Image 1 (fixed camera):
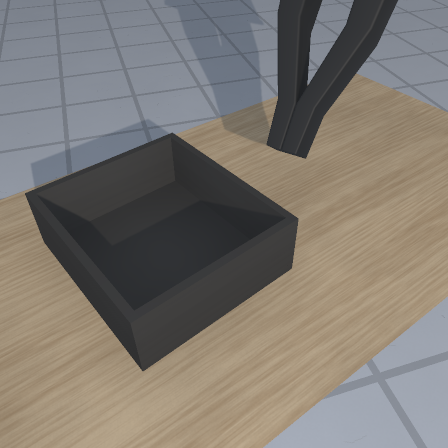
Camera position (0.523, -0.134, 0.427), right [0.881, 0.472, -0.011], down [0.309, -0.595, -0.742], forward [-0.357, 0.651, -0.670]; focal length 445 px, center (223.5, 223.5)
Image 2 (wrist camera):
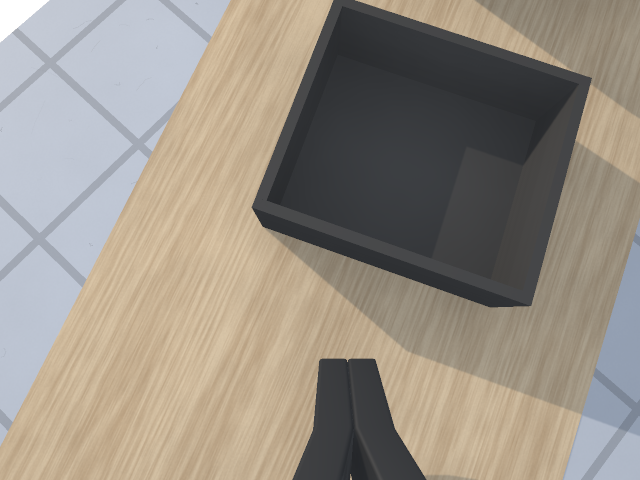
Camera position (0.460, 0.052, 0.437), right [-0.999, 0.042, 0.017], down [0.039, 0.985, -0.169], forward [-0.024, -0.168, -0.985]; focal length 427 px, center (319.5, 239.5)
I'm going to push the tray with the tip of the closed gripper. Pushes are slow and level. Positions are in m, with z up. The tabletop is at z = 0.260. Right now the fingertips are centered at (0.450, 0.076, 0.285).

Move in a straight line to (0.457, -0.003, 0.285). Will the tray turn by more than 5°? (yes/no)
yes
